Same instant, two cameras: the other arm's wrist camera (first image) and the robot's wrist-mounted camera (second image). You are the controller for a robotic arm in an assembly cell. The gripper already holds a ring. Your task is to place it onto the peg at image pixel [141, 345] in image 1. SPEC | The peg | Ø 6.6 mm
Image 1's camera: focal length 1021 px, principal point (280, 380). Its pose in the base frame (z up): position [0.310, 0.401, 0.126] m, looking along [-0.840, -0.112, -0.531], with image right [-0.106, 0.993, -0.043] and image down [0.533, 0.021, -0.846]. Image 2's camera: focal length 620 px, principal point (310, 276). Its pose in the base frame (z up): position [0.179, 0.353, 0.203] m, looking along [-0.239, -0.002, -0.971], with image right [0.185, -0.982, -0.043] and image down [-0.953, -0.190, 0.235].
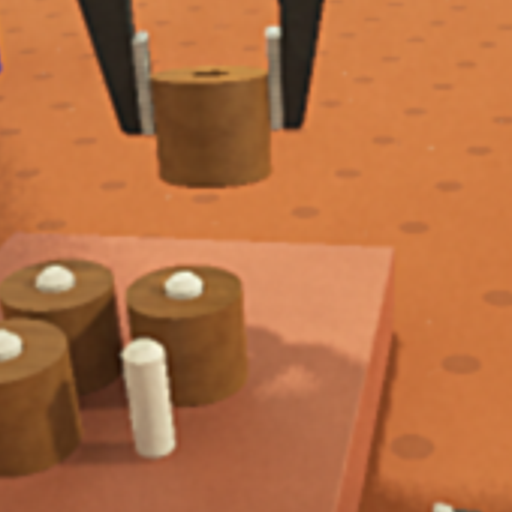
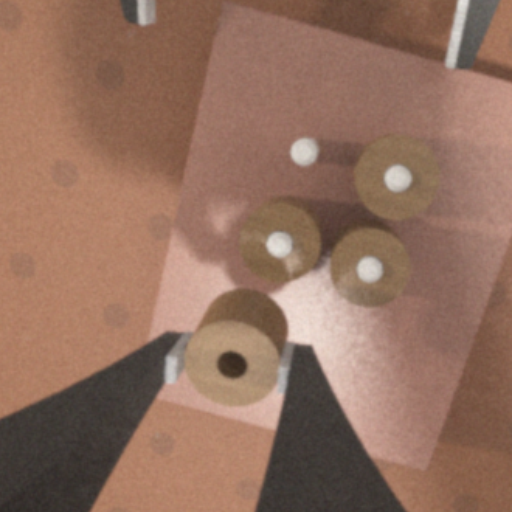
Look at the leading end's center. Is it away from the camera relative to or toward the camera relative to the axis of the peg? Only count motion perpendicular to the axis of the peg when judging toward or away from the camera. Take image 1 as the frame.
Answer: away
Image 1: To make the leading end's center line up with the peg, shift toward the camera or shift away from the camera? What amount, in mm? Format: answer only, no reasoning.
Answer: toward, 42 mm
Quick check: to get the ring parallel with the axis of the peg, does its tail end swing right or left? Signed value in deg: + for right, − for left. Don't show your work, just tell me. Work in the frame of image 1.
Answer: -1.7
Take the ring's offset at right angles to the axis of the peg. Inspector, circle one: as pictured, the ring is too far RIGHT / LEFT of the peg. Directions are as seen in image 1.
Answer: Right
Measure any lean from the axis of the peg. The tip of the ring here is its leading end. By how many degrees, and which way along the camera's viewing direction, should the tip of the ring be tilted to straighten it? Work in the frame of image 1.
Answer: 7.4° away from the camera
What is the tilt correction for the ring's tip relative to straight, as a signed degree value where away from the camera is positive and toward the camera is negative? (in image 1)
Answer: +7.4°
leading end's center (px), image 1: (215, 175)
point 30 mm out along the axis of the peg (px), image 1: (118, 168)
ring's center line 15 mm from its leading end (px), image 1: (211, 95)
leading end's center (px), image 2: (246, 327)
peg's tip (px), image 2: (303, 152)
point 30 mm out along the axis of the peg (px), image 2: (296, 158)
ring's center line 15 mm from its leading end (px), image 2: (235, 356)
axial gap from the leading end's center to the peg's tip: 12 mm
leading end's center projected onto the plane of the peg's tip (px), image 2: (252, 313)
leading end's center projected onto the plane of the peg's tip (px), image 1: (220, 232)
